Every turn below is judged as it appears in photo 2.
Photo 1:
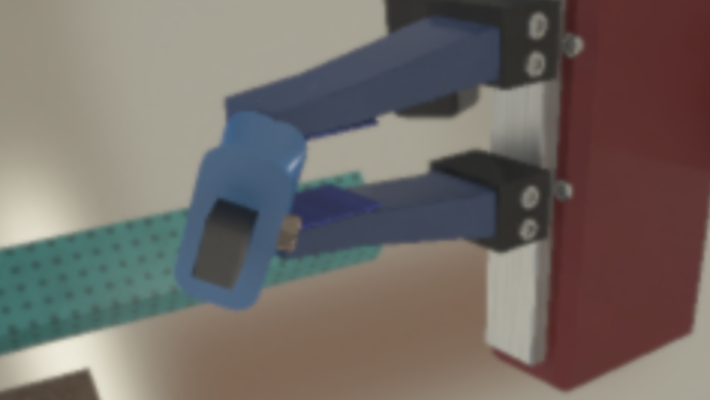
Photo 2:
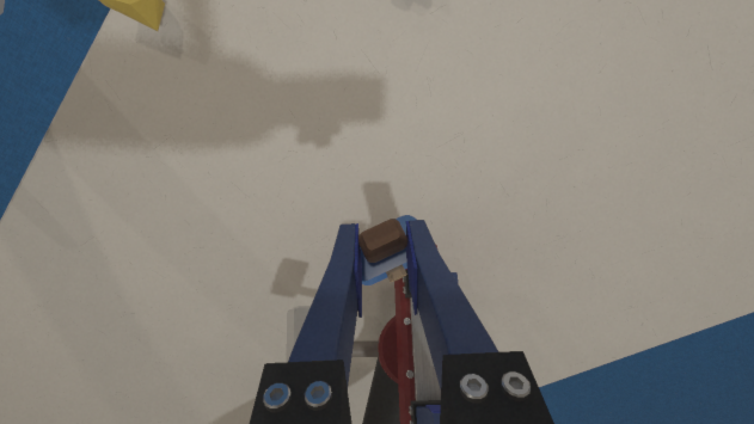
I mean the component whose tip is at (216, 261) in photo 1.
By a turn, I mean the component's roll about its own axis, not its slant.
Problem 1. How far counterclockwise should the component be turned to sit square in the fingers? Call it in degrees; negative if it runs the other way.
-21

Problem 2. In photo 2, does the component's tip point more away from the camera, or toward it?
away

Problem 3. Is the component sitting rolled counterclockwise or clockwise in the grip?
counterclockwise
